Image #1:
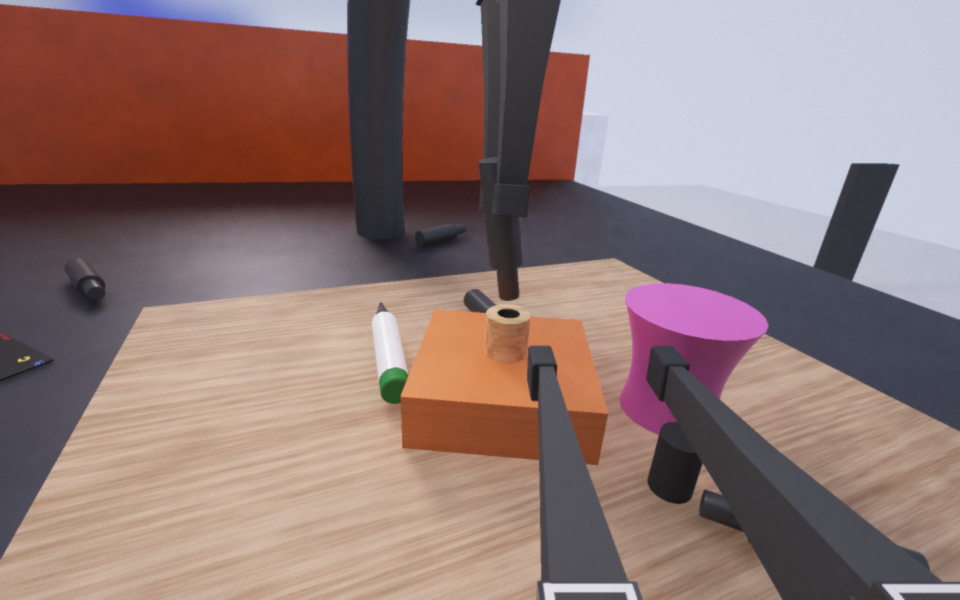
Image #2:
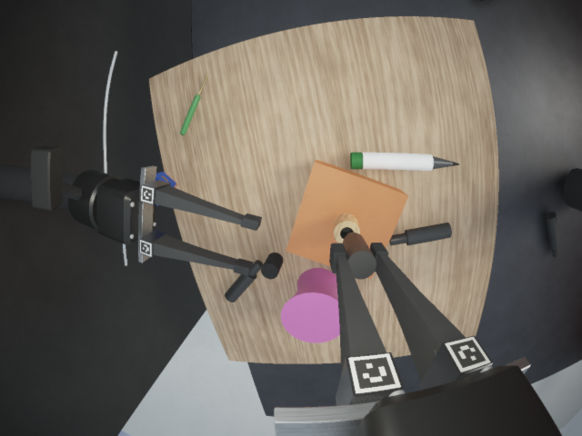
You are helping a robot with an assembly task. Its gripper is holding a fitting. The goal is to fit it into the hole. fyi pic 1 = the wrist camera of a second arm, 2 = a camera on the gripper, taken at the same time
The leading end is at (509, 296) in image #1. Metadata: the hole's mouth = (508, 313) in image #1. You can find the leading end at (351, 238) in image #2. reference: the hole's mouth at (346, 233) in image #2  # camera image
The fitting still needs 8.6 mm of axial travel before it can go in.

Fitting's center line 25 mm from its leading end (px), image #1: (505, 255)
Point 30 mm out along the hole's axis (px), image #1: (512, 263)
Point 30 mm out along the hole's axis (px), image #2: (348, 246)
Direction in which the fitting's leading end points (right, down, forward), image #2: [0.15, -0.15, 0.98]
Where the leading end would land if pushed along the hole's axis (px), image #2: (351, 234)
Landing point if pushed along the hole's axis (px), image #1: (508, 310)

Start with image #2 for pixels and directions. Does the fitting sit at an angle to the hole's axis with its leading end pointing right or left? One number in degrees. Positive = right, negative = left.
-2.5

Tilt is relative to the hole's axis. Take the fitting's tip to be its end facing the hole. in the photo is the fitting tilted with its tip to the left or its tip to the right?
left

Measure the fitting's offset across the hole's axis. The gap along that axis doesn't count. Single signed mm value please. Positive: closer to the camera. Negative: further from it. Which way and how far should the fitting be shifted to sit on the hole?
1.8

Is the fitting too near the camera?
No

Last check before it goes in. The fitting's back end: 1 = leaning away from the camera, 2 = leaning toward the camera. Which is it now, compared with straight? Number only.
2
